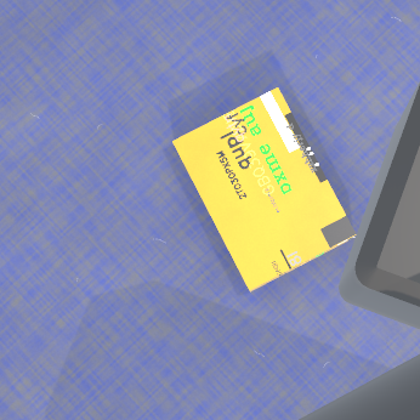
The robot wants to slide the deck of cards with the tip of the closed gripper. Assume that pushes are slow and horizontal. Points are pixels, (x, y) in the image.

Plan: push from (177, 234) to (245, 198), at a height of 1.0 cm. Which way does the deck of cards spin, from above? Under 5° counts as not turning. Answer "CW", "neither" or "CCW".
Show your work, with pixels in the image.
In the image, it goes mostly right.
The center of mass is at (264, 189).
The push's line passes through the center of mass.
Pushing right, through the center of mass, slides it with almost no turn.
Answer: neither
